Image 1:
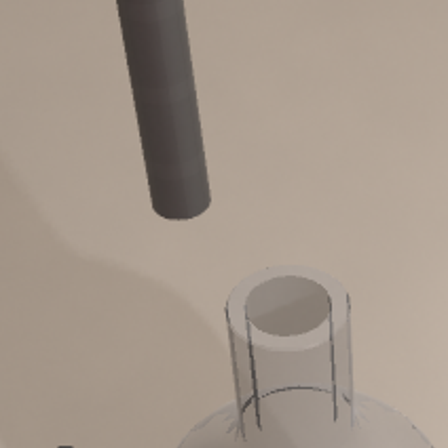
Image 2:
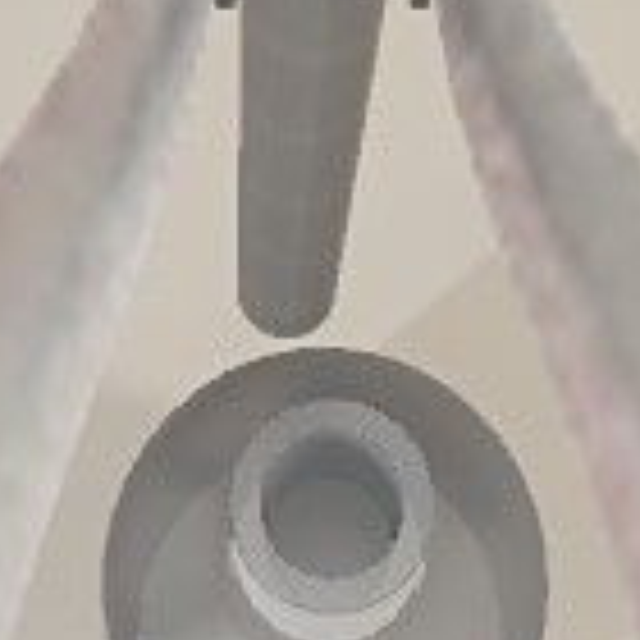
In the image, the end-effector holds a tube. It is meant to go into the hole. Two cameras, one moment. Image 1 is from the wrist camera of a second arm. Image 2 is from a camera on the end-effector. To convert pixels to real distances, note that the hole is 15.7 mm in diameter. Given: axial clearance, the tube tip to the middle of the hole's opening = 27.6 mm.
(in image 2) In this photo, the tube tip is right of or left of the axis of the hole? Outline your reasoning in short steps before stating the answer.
Bottom at (286, 289), hole at (332, 502)
Gap along the axis ≈ 27.6 mm
Pushed straight in, it lands at (287, 356)
Its miss has a component of 45.0 px left
Scale that way ≈ 9.08 px/mm
Offset = 45.0 / 9.08 = 5.0 mm
Final answer: left
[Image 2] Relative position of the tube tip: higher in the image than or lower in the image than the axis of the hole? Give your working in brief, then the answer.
Bottom at (286, 289), hole at (332, 502)
Gap along the axis ≈ 27.6 mm
Pushed straight in, it lands at (287, 356)
Its miss has a component of 145.3 px up in the image
Scale that way ≈ 9.33 px/mm
Offset = 145.3 / 9.33 = 15.6 mm
Final answer: higher
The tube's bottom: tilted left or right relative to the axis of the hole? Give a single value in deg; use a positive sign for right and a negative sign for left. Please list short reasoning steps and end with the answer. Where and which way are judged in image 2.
Bottom at (286, 289)
50 mm back along its center line: (304, 93)
If it were straight, that would be at (283, 107)
The difference has a component of 21.3 px right
At about 13.26 px/mm, that's 21.3 / 13.26 = 1.6 mm
Its top leans asin(1.6 / 50) = 2° that way, so its bottom points left
Final answer: -2
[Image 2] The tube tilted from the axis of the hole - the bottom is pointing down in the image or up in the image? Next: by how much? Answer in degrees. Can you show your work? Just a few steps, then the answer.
Bottom at (286, 289)
50 mm back along its center line: (304, 93)
If it were straight, that would be at (283, 107)
The difference has a component of 14.0 px up in the image
At about 12.48 px/mm, that's 14.0 / 12.48 = 1.1 mm
Its top leans asin(1.1 / 50) = 1° that way, so its bottom points down in the image
Final answer: down, 1°
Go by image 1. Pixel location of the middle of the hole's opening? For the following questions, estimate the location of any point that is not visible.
(287, 305)
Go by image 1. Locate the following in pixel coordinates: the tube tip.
(181, 201)
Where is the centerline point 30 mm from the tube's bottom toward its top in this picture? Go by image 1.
(157, 45)
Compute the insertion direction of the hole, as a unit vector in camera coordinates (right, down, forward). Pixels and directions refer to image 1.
[0.01, 0.64, 0.76]
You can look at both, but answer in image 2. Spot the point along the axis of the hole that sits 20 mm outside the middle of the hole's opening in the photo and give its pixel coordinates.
(335, 467)
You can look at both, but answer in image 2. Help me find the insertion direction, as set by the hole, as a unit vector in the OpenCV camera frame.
[-0.01, 0.48, 0.88]
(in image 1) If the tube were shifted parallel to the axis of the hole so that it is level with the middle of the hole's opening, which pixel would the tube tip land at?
(198, 319)
